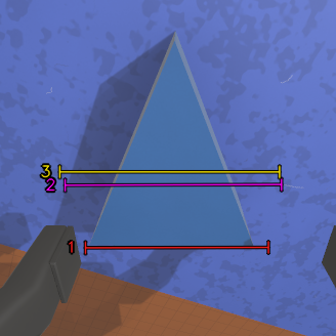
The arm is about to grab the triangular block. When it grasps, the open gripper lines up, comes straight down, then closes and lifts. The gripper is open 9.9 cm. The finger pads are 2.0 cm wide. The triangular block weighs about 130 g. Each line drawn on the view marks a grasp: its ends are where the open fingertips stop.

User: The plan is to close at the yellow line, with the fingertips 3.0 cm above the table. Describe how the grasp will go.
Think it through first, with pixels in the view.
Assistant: Open fingertips: (59, 171) and (279, 171)
Way in: clear.
The fingers overlap it by 1.3 cm from their tips.
Width at the pads: 5.6 cm
Once gripped, the pads press on it about 25° from head-on.
Weight: about 130 g
Center of mass: (173, 169), 0.3 cm horizontally from the middle of where it's gripped
The pads can hold that.
Answer: It's held firmly, and lifts cleanly.
